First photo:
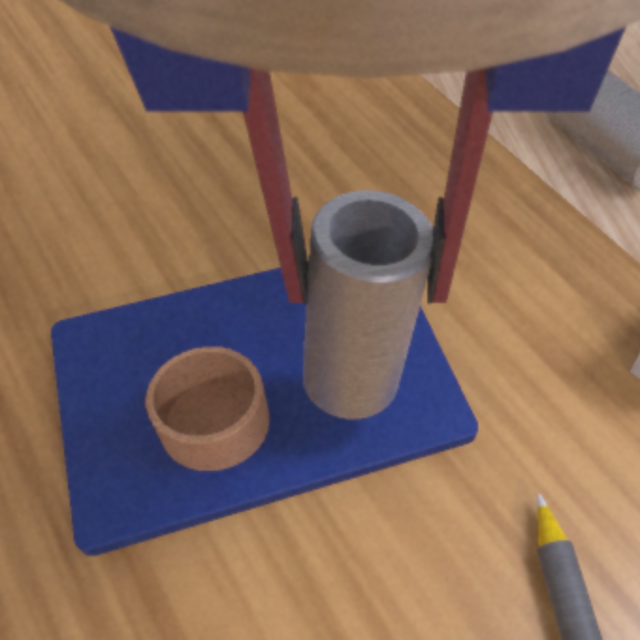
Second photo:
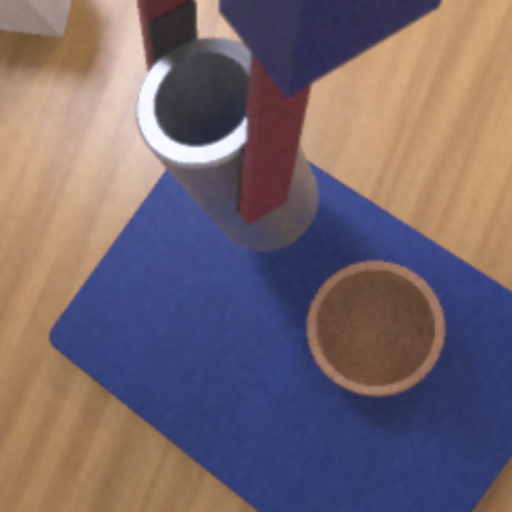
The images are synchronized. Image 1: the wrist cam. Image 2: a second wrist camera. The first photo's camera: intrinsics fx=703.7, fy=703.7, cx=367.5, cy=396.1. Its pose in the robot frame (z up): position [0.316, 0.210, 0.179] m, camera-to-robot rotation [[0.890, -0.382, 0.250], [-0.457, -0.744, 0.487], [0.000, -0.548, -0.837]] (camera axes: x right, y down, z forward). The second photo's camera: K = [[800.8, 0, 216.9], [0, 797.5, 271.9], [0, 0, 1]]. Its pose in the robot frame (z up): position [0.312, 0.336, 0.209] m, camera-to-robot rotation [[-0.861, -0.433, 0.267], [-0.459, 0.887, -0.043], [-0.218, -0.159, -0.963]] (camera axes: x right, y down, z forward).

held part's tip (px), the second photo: (265, 200)
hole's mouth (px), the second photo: (374, 327)
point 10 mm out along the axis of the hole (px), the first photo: (196, 370)
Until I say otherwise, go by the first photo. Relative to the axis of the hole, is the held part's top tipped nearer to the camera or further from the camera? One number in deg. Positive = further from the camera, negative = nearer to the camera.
-2
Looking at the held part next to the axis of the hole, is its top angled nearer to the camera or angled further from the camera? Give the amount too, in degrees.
2° nearer
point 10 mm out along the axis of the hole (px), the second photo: (373, 323)
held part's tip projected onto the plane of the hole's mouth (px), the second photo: (267, 203)
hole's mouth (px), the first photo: (204, 392)
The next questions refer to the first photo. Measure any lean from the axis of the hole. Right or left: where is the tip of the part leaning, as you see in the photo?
left
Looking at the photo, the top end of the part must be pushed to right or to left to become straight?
left
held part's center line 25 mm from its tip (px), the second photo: (240, 160)
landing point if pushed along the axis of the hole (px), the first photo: (351, 384)
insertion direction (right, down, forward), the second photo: [0.22, 0.16, 0.96]
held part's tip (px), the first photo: (350, 377)
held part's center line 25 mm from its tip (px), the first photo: (360, 319)
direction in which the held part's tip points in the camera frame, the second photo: [0.27, 0.25, 0.93]
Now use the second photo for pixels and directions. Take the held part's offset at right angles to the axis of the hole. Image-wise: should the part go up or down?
Down
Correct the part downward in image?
Yes
